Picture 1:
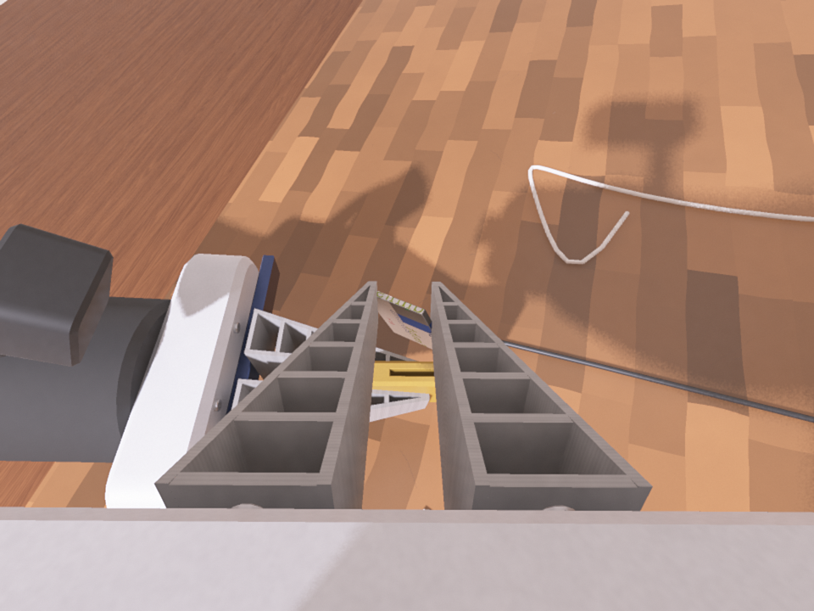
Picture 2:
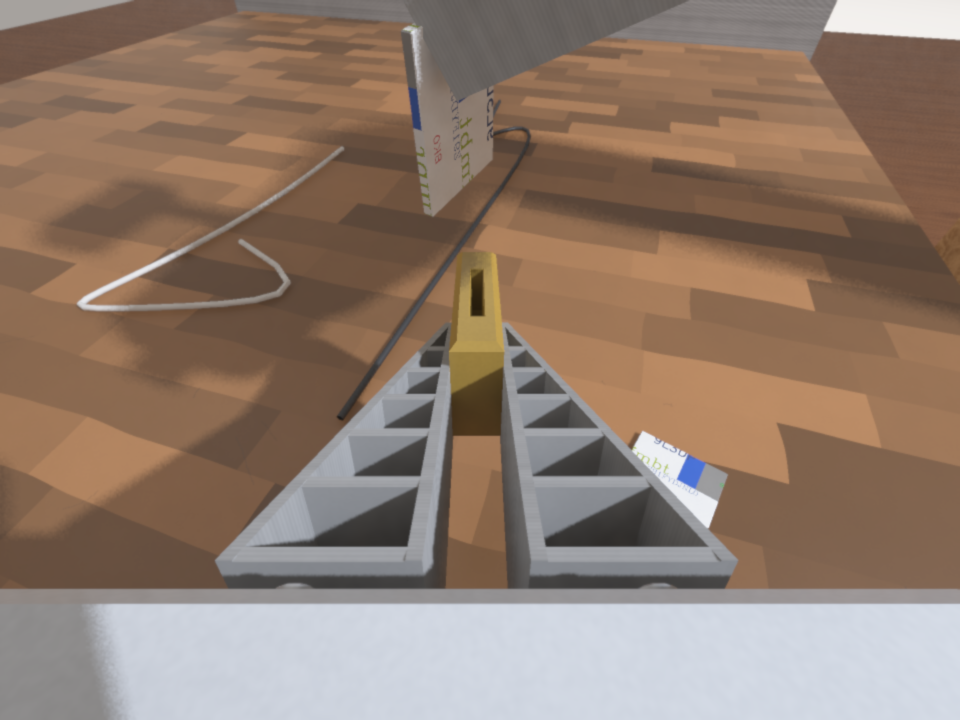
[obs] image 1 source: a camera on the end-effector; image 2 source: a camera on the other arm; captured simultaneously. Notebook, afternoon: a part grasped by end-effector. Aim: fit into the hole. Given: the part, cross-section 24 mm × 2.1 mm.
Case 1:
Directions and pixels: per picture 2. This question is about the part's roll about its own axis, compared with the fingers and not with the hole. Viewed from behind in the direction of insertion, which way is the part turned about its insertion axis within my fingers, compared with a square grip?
Clockwise

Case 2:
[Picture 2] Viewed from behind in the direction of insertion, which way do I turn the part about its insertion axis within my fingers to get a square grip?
Anticlockwise

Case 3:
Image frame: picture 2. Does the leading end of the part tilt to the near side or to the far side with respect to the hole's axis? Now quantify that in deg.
18.4° to the far side

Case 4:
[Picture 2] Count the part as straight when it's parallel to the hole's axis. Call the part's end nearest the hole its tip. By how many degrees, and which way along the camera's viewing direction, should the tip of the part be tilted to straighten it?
18.4° toward the camera

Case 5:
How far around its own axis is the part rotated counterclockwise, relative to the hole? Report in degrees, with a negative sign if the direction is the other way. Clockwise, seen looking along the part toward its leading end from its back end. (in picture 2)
-31.4

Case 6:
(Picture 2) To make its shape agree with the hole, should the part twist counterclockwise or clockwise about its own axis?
Counterclockwise

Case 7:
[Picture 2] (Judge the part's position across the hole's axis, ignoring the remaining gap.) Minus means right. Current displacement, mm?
3.6 mm

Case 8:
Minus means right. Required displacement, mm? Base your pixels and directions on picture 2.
-3.6 mm

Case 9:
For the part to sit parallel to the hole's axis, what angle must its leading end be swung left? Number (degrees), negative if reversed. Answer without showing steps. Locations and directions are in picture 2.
+1.3
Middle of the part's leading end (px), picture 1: (420, 341)
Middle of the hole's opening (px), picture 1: (418, 372)
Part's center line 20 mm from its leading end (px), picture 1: (403, 317)
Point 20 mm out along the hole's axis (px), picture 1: (420, 355)
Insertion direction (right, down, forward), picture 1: [0.00, 0.50, 0.87]
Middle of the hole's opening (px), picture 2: (476, 290)
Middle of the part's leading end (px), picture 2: (460, 185)
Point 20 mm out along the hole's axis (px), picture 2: (477, 209)
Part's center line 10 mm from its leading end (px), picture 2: (458, 140)
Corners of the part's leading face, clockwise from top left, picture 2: (424, 214), (484, 157), (492, 160), (433, 217)
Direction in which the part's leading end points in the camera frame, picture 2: [0.02, 0.59, 0.81]
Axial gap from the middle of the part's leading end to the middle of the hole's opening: 25.2 mm
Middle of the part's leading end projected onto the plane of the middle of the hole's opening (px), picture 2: (462, 290)
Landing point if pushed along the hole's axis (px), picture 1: (418, 364)

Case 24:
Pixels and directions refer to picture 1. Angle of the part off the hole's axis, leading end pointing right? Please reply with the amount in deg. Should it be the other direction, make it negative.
+18.4

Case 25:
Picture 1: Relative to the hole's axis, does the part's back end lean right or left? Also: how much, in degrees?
18.4° left
